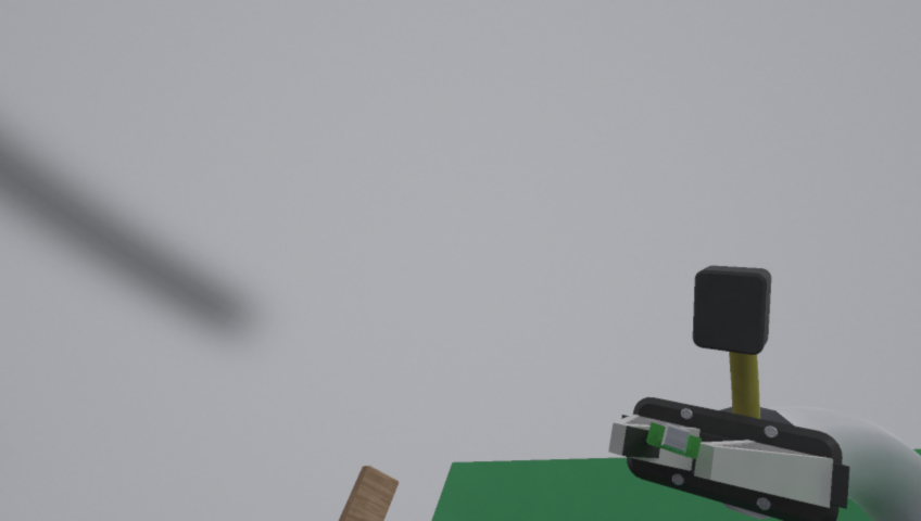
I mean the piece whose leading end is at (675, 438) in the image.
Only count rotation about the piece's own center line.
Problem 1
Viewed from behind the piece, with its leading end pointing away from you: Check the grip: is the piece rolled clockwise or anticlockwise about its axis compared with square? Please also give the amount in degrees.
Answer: Anticlockwise, 5 degrees
